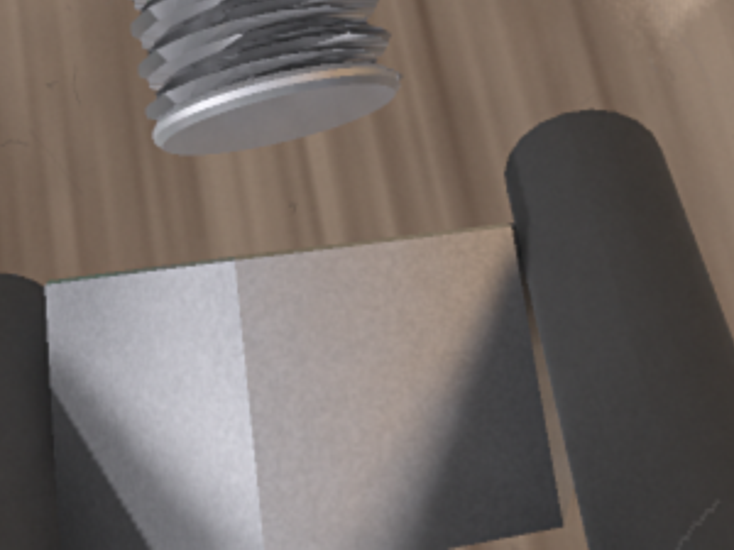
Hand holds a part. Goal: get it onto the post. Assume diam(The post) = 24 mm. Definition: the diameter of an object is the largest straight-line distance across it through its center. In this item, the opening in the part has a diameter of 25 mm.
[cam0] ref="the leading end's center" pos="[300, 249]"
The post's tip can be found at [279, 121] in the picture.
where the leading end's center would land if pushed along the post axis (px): [272, 121]
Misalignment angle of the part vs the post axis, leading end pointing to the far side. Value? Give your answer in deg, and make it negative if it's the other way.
-5
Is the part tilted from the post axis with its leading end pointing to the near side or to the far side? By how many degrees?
near side, 5°
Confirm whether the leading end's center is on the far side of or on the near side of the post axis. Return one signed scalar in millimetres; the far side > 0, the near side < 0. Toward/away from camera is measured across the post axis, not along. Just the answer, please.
-0.7
